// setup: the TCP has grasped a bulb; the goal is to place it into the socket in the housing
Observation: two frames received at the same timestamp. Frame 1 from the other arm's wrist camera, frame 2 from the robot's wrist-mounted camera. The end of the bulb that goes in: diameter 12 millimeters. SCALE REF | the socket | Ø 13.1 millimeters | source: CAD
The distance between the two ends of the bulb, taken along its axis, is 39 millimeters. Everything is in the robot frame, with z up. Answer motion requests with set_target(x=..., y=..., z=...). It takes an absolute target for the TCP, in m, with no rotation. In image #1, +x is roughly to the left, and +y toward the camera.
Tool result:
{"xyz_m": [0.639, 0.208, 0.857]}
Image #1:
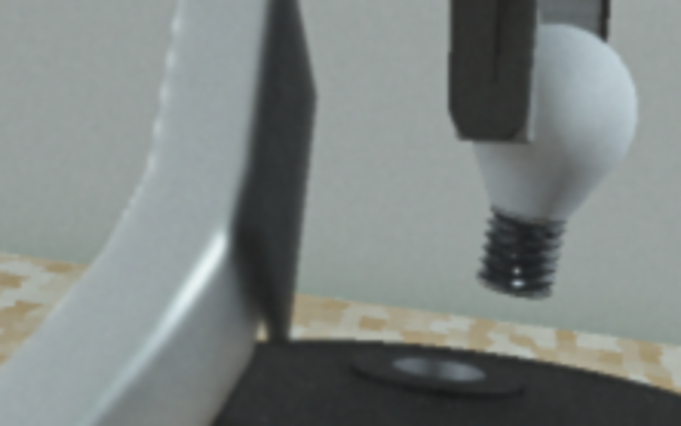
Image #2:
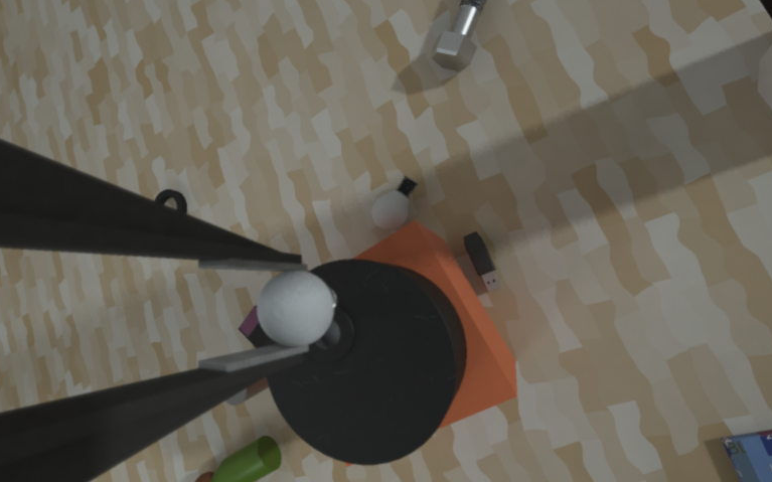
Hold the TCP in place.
set_target(x=0.639, y=0.208, z=0.857)
